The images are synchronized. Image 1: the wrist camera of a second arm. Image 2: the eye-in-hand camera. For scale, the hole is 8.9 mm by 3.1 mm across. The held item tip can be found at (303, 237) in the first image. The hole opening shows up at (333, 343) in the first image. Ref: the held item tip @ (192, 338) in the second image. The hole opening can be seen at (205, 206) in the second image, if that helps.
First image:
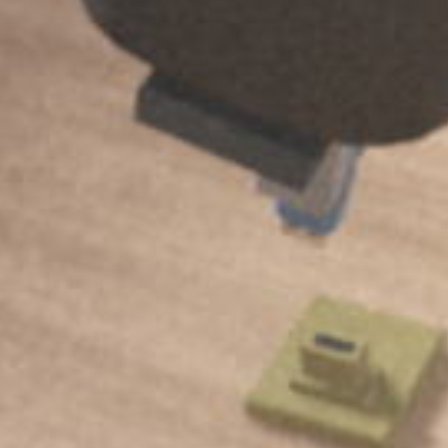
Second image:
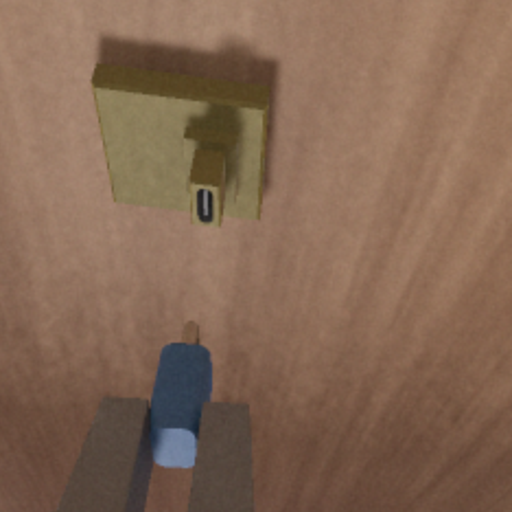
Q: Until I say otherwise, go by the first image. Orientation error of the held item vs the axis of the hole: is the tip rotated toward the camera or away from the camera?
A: Away
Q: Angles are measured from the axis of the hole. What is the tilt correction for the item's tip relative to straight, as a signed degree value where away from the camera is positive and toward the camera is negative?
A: -10°
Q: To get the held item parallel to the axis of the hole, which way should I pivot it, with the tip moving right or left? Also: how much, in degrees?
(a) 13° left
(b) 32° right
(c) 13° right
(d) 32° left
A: c
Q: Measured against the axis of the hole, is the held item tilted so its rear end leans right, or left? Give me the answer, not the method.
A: Right
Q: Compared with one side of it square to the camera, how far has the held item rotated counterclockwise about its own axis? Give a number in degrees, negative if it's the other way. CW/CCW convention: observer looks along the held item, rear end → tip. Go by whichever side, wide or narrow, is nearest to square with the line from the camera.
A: -13
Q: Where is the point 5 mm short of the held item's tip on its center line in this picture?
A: (307, 219)
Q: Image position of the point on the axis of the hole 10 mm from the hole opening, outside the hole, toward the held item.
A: (329, 306)
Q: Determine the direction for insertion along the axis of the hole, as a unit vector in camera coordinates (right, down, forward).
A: [-0.03, 0.73, 0.69]
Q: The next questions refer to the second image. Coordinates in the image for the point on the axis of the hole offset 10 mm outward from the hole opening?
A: (198, 249)
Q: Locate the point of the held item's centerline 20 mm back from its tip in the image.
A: (178, 424)
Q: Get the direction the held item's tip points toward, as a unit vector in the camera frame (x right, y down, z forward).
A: [0.01, -0.75, 0.66]
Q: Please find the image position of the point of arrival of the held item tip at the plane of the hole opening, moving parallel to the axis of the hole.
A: (211, 218)
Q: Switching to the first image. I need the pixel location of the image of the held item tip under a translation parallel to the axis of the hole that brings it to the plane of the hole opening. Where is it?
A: (315, 343)
